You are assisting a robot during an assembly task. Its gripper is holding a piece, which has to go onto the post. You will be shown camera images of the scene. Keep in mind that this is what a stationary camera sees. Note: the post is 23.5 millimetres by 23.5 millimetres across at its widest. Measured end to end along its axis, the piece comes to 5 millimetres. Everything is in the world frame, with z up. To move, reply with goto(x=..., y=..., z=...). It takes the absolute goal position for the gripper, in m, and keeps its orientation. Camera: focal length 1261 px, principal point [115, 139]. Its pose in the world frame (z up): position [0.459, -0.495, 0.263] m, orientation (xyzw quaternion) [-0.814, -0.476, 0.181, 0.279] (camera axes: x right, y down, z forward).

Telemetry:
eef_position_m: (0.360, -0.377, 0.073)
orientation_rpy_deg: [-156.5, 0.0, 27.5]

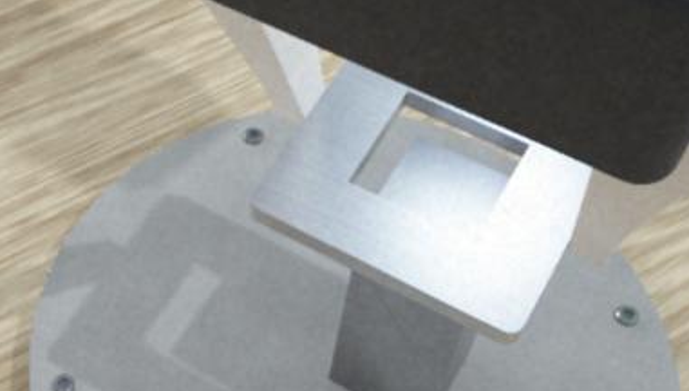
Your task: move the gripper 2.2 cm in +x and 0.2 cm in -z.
goto(x=0.382, y=-0.377, z=0.071)
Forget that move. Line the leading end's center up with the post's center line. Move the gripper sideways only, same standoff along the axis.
goto(x=0.364, y=-0.376, z=0.073)
